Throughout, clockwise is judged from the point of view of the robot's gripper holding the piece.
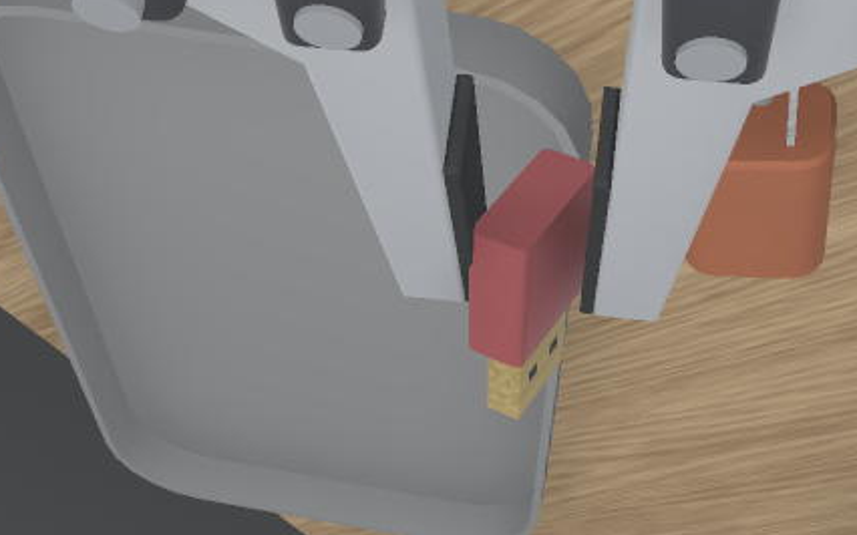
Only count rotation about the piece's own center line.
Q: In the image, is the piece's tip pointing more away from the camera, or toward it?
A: Away

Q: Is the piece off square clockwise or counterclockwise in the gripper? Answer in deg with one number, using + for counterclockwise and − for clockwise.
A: -23
